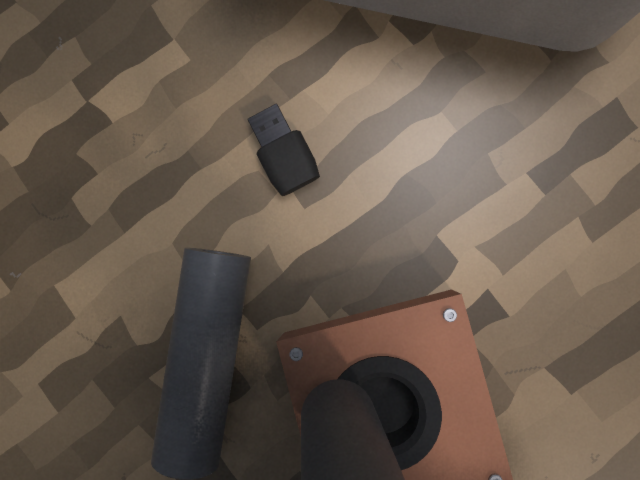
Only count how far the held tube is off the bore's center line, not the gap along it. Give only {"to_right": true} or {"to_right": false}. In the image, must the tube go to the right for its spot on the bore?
{"to_right": true}
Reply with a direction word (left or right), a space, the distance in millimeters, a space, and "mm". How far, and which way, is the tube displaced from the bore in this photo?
left 14 mm
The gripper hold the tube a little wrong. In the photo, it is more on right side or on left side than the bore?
Left side
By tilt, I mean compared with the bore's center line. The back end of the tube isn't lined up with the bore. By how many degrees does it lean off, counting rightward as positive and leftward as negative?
+6.6°
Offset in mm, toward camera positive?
2 mm
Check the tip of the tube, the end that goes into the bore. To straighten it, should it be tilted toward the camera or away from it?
Away from it
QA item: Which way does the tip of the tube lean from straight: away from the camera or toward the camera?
The tip leans 1.8° toward the camera.
